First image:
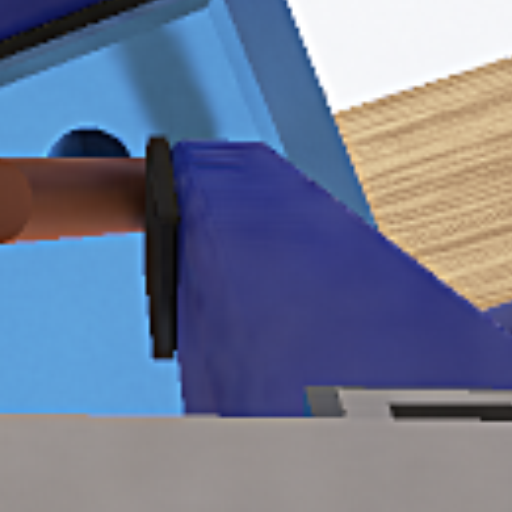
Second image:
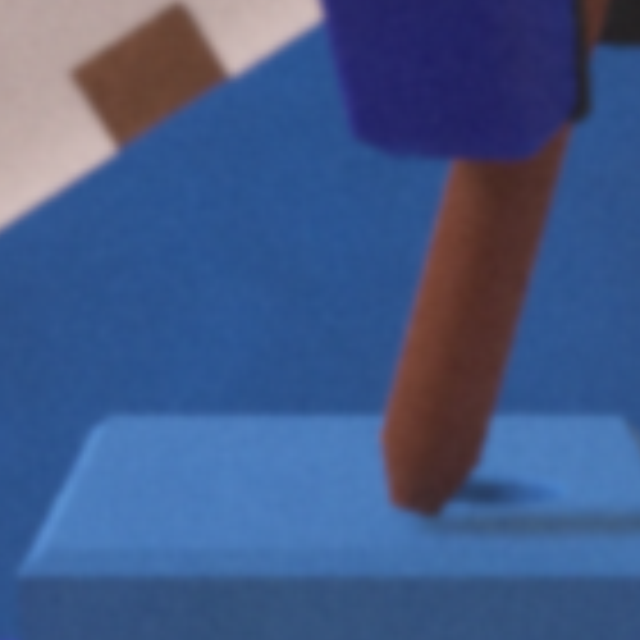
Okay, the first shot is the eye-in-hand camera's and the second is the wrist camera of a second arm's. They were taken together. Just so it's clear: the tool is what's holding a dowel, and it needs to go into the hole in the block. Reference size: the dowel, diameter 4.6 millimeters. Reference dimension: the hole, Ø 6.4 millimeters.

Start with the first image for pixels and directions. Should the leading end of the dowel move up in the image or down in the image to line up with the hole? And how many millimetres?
Up, 0.5 mm

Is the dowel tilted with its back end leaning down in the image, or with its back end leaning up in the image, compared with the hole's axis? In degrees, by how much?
Up, 13 degrees

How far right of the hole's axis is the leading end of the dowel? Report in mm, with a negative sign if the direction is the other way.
8.7

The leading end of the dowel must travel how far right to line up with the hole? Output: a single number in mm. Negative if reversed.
-8.7

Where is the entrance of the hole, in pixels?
x=89, y=174

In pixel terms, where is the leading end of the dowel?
x=212, y=191

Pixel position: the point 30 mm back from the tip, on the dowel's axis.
x=40, y=199

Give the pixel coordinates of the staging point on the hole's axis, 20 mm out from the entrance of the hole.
x=10, y=251

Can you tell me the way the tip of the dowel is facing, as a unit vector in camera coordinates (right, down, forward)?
[0.35, -0.02, 0.93]

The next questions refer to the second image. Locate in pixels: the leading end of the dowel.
x=413, y=509

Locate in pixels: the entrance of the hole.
x=494, y=489

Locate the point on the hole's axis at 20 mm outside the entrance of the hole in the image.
x=499, y=55

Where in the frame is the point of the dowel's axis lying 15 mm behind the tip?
x=503, y=177

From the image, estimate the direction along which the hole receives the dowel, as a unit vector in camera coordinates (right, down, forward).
[0.00, 0.97, 0.26]

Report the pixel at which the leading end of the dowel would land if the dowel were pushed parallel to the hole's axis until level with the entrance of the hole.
x=413, y=526

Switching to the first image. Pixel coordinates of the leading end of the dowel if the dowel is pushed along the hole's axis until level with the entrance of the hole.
x=214, y=189

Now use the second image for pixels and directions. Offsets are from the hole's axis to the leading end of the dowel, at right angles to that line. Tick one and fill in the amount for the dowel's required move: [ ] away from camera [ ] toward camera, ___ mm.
Away from camera, 8.0 mm
